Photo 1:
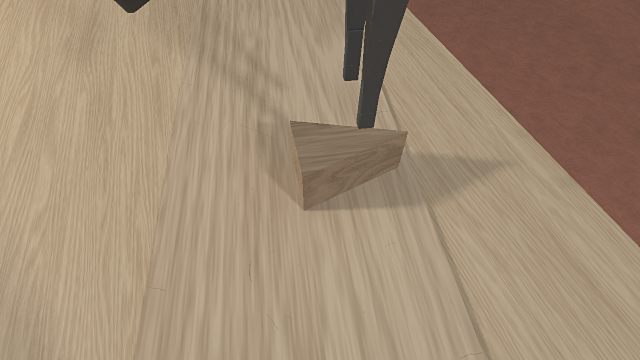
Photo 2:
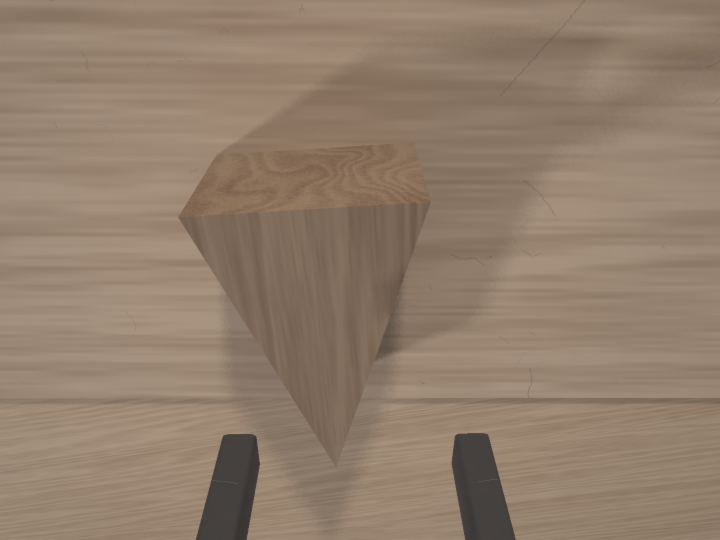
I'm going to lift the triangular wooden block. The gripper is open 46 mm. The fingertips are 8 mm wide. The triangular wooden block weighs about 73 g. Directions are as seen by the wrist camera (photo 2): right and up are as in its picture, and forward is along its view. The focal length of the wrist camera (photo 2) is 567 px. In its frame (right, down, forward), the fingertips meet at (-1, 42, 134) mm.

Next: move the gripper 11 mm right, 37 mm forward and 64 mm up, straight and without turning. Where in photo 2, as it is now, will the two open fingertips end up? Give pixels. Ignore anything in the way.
(317, 197) and (469, 197)

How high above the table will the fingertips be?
10 mm

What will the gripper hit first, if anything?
The triangular wooden block
